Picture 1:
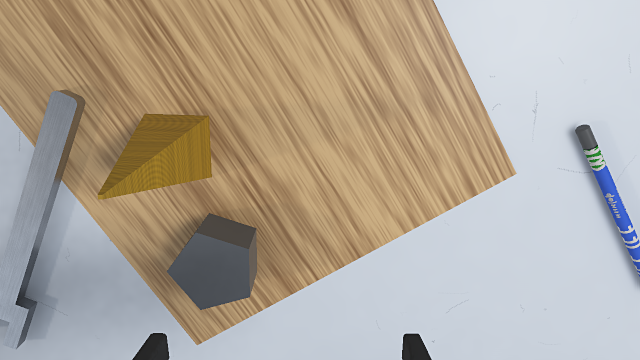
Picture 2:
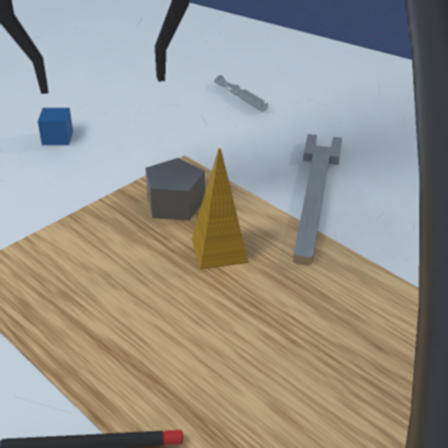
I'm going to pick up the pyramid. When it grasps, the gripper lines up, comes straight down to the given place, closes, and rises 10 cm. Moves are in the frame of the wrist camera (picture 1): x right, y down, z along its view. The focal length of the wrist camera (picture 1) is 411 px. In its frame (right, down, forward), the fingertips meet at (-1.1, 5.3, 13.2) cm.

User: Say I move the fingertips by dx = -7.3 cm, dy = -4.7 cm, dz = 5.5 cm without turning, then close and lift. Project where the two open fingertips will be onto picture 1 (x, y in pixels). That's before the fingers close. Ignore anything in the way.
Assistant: (50, 193) and (216, 194)

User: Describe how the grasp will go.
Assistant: It's held firmly, and lifts cleanly.

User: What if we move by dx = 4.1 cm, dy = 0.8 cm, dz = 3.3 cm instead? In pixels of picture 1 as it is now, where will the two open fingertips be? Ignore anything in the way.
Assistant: (302, 332) and (488, 332)

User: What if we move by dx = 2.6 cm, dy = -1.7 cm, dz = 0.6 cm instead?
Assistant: (251, 288) and (475, 288)

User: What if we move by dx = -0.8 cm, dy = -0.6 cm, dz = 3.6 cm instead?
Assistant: (180, 296) and (365, 296)
